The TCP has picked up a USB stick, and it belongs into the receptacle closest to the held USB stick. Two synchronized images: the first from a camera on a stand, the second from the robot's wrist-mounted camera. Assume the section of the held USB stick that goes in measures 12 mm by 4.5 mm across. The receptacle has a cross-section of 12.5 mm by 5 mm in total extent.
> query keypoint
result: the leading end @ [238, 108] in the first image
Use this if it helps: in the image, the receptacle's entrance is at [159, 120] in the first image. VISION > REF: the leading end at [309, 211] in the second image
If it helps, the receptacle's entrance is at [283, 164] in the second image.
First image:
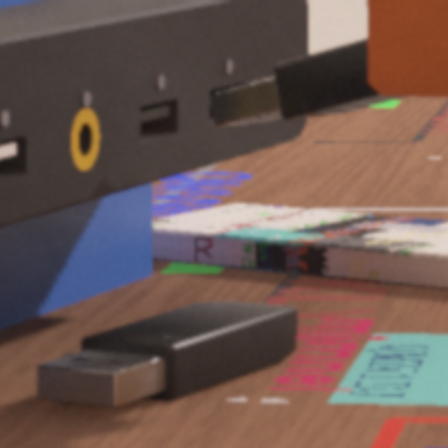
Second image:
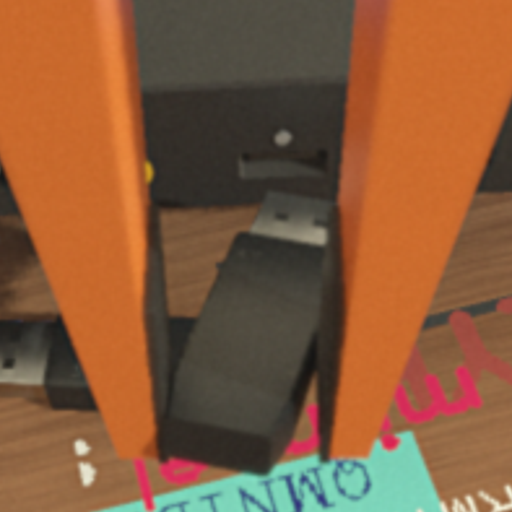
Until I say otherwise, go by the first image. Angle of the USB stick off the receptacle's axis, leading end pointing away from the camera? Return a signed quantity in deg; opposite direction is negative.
15
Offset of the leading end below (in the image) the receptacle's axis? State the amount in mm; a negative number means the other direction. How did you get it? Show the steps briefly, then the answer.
Leading end at [238, 108], receptacle at [159, 120]
Gap along the axis ≈ 10.4 mm
Pushed straight in, it lands at [169, 107]
Its miss has a component of 13.1 px up in the image
Scale that way ≈ 7.26 px/mm
Offset = 13.1 / 7.26 = 1.8 mm
Answer: -1.8
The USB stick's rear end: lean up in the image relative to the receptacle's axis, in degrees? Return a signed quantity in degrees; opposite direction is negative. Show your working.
Leading end at [238, 108]
20 mm back along its center line: [354, 76]
If it were straight, that would be at [375, 110]
The difference has a component of 33.2 px up in the image
At about 7.61 px/mm, that's 33.2 / 7.61 = 4.4 mm
Its rear end leans asin(4.4 / 20) = 13° that way, so its leading end points down in the image
Answer: 13
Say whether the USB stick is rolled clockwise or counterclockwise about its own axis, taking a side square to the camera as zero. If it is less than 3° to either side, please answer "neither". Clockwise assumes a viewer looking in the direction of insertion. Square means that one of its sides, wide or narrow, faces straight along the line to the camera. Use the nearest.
Clockwise
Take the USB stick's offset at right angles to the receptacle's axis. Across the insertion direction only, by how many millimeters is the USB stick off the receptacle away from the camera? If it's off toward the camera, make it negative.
+3.1 mm
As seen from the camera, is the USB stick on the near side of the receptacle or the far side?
far
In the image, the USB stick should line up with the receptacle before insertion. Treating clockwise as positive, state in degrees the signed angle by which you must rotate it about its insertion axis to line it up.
-4°
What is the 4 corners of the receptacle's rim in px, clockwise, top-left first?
[139, 107], [178, 97], [178, 133], [139, 143]
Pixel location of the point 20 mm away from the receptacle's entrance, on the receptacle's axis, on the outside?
[293, 122]
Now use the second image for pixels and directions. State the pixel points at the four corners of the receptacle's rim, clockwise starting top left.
[238, 153], [327, 149], [328, 174], [241, 178]
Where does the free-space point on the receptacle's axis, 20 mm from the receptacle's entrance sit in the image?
[286, 273]
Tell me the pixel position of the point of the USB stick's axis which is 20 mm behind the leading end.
[274, 298]
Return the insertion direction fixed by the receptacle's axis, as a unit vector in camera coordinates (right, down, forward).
[0.00, -0.82, 0.57]
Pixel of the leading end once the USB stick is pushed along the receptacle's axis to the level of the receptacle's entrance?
[307, 155]
